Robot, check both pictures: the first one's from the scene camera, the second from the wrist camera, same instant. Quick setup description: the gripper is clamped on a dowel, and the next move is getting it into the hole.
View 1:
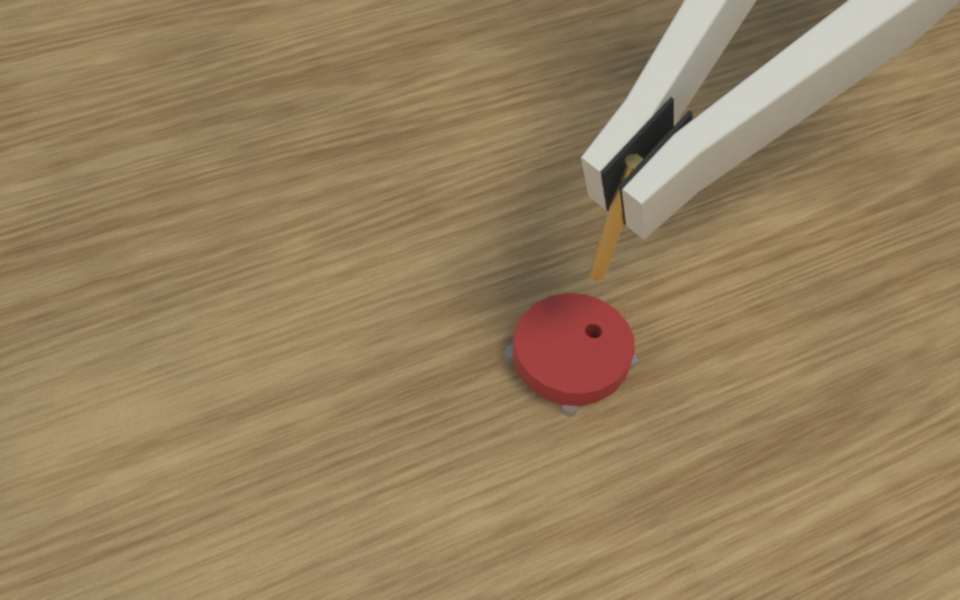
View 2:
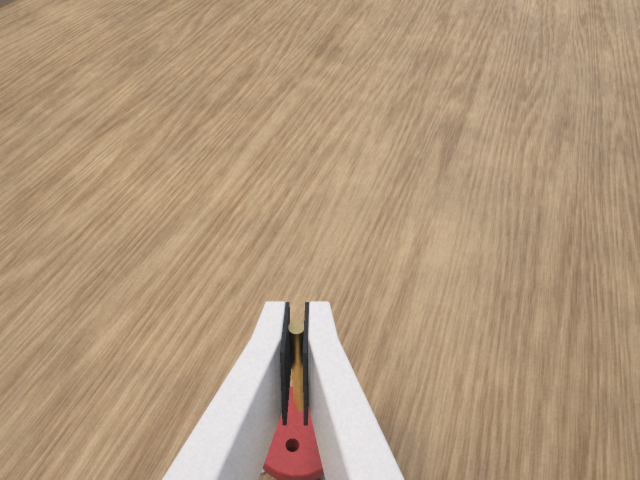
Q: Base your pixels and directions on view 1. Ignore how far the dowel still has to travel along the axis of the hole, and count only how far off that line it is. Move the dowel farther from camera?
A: Yes
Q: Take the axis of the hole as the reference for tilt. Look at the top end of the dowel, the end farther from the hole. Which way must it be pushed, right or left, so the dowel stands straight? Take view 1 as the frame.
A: Left
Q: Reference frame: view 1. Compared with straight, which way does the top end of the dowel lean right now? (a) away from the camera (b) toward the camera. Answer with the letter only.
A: b
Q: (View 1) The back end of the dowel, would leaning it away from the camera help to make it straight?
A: Yes
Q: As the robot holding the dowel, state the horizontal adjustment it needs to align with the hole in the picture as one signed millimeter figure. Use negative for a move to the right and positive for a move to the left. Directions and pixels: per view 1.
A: -2.9 mm
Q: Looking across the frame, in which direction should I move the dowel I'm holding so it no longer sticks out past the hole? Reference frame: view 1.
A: To the right.
